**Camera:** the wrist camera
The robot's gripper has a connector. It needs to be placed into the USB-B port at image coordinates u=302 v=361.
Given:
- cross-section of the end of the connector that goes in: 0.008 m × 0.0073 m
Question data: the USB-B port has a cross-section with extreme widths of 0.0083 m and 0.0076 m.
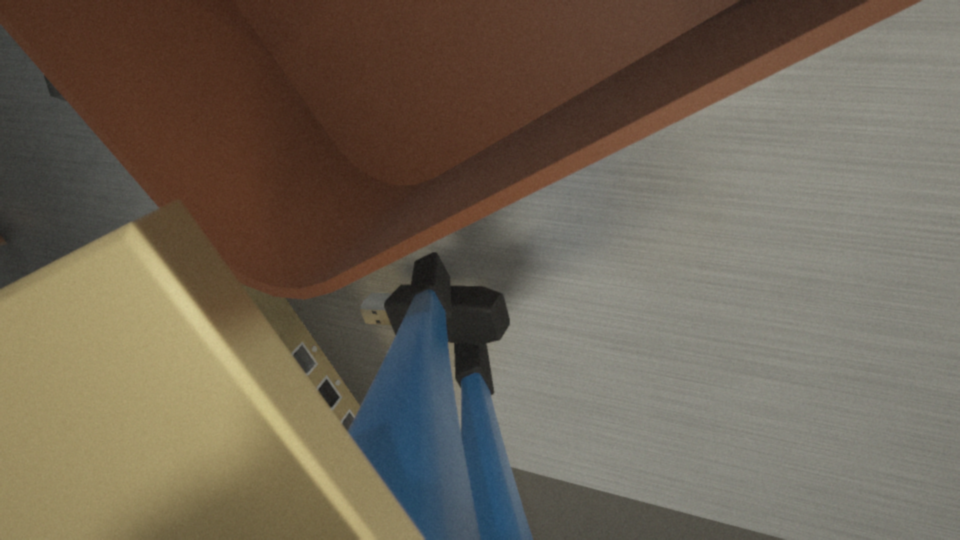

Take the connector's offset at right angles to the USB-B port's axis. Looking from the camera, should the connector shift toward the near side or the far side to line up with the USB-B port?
Near side

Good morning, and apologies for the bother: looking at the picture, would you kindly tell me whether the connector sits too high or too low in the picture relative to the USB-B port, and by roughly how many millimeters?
Too high, by 11.4 mm

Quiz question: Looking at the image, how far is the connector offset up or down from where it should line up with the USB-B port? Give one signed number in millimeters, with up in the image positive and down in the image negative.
+11.4 mm

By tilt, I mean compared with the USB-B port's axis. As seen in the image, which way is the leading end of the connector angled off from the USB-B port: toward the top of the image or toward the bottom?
top

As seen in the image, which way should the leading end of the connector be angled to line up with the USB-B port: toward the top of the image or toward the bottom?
bottom
